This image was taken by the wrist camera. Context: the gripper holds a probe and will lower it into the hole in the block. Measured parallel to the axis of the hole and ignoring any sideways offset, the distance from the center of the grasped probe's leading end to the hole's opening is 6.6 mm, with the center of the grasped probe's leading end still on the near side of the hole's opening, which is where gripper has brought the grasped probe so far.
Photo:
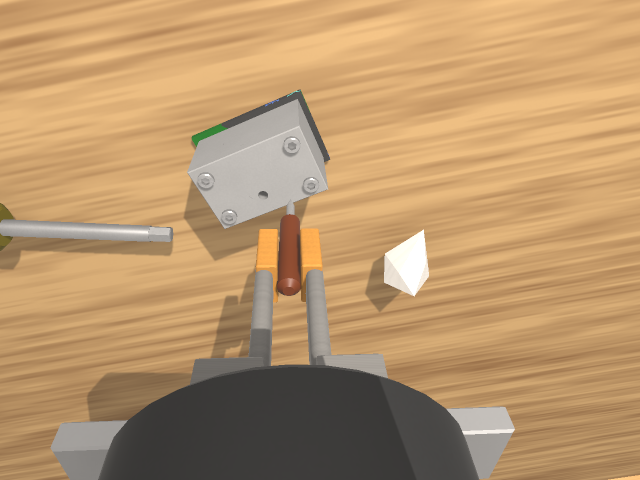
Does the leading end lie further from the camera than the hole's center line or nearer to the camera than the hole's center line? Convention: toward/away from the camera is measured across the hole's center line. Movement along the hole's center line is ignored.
Nearer

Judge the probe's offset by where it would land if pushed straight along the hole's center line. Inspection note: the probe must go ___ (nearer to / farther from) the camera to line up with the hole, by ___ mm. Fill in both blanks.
Farther from, 2 mm
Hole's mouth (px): (263, 195)
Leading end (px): (290, 200)
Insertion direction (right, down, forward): [-0.06, -0.59, 0.81]
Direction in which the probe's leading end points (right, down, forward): [-0.04, -0.59, 0.81]
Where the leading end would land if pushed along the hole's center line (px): (290, 191)
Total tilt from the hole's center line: 1°
